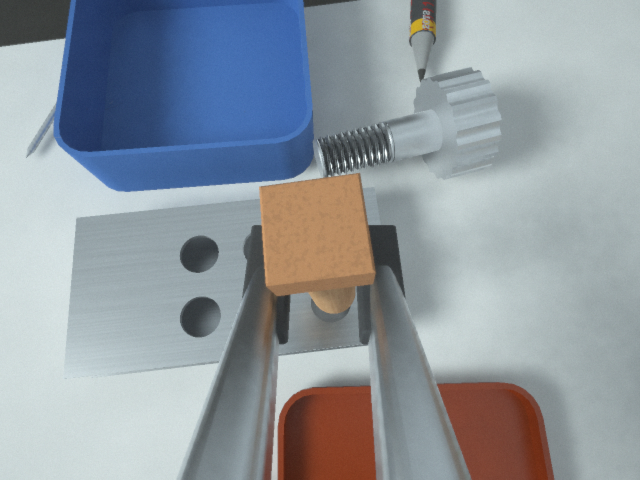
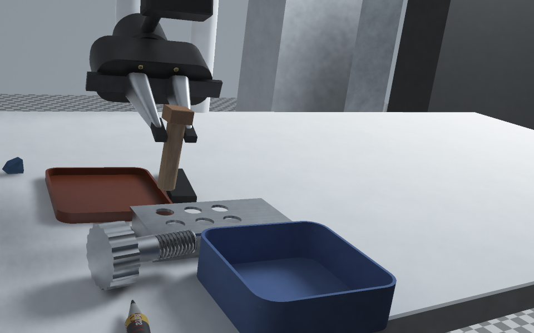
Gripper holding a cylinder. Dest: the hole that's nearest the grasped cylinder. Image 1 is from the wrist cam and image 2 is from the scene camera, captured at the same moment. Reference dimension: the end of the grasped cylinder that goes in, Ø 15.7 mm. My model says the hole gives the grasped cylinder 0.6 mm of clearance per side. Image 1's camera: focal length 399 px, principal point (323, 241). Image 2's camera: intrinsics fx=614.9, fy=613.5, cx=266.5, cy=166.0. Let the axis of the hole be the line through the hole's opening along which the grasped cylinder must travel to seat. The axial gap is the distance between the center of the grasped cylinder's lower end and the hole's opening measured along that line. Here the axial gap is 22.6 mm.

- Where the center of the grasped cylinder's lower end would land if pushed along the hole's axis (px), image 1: (332, 302)
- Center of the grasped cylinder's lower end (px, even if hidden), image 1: (333, 292)
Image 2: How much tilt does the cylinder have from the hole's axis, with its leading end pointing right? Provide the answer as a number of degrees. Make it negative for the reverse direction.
-4
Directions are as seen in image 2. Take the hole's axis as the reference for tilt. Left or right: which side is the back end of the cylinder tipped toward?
Right
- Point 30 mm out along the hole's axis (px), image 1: (332, 288)
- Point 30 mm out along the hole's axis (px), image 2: (167, 180)
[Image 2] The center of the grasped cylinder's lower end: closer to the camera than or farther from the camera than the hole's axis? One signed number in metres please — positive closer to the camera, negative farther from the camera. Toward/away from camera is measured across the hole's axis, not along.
0.0001
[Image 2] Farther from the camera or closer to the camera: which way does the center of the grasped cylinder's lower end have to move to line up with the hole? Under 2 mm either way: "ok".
ok
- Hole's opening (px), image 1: (330, 301)
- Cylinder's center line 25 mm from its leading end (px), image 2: (170, 160)
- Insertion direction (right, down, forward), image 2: [-0.13, 0.95, 0.28]
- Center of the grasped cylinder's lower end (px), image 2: (165, 188)
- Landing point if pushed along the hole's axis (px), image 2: (163, 211)
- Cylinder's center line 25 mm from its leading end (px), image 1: (329, 277)
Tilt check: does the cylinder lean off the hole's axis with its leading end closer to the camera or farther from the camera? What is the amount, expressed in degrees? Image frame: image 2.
2 deg closer
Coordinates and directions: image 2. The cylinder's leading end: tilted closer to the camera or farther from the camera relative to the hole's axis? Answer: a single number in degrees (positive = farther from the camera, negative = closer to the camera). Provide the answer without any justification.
-2
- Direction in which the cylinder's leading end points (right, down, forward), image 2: [-0.19, 0.95, 0.24]
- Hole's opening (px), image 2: (164, 211)
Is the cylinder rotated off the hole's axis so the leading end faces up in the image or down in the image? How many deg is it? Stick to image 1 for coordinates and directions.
1 deg up
